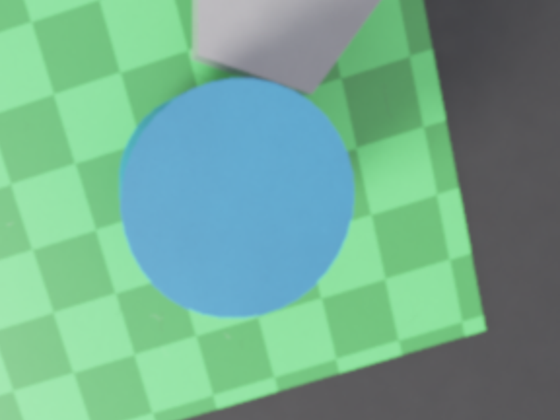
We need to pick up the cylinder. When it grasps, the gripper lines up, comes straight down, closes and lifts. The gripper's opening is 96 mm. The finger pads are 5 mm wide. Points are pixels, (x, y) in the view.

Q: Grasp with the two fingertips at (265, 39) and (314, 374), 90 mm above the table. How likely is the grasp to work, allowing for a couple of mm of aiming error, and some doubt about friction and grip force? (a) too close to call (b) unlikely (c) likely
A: a
